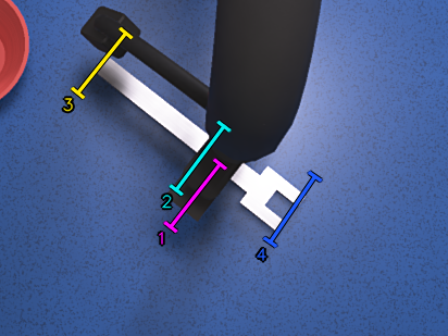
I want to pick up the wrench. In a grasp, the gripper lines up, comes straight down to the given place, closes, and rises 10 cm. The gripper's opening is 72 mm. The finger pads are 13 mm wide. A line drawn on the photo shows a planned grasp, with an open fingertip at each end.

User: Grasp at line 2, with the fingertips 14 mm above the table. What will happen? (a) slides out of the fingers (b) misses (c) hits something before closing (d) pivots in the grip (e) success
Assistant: b
